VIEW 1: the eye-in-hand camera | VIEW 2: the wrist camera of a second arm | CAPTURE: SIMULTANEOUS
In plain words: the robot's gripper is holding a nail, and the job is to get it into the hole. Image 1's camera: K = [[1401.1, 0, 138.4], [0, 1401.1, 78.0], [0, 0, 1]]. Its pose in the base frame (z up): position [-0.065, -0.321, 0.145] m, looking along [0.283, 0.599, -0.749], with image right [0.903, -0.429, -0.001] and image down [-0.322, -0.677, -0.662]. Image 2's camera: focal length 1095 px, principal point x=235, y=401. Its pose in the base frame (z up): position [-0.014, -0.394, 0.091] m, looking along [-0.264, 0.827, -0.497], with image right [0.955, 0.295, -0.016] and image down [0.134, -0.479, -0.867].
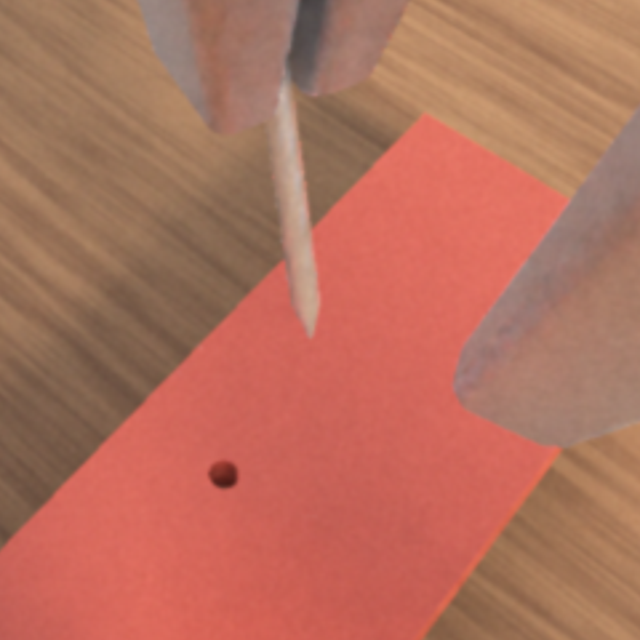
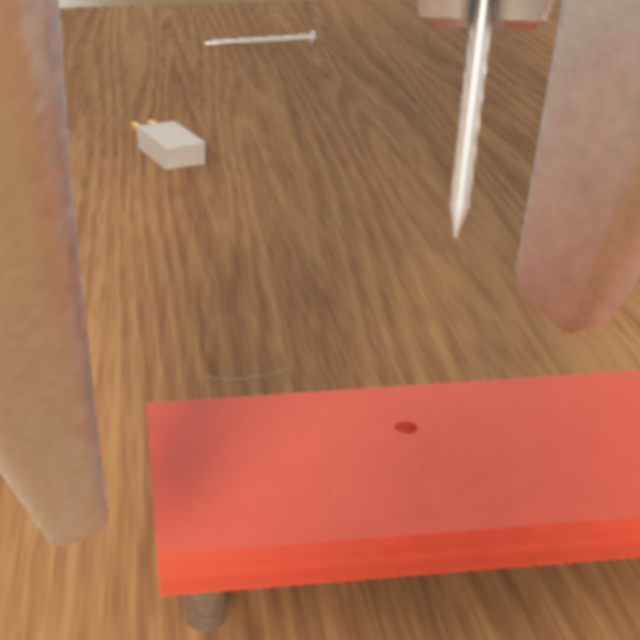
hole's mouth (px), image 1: x=224, y=474
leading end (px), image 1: x=310, y=336
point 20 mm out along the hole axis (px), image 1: x=233, y=373
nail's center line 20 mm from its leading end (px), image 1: x=282, y=134
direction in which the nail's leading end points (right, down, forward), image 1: [0.17, 0.86, 0.48]
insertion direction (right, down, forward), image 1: [0.00, 0.66, 0.75]
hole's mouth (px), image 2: x=406, y=427
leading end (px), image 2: x=455, y=237
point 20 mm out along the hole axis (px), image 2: x=416, y=290
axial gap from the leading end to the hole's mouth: 28.9 mm
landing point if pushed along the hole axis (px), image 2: x=436, y=447
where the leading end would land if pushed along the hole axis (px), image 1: x=284, y=489
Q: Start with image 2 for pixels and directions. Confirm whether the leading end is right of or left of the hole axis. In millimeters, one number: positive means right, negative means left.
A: 4.1
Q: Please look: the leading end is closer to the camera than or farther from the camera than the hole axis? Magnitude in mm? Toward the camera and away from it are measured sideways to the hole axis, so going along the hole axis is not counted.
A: closer, 4.5 mm
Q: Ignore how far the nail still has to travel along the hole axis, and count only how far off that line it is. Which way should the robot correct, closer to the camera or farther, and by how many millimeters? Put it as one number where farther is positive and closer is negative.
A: +4.5 mm
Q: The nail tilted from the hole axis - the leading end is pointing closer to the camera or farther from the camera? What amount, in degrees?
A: closer, 21.7°
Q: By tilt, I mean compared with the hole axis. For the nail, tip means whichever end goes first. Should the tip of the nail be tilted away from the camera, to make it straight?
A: Yes
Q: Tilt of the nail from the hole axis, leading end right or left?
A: left
